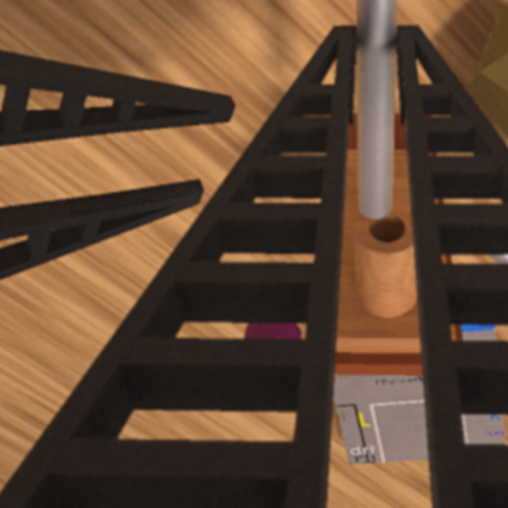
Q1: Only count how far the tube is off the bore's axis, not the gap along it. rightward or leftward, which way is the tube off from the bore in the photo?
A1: leftward
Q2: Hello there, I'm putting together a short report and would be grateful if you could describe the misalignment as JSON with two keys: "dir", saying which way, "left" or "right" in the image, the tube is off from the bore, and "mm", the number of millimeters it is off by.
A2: {"dir": "left", "mm": 3.2}
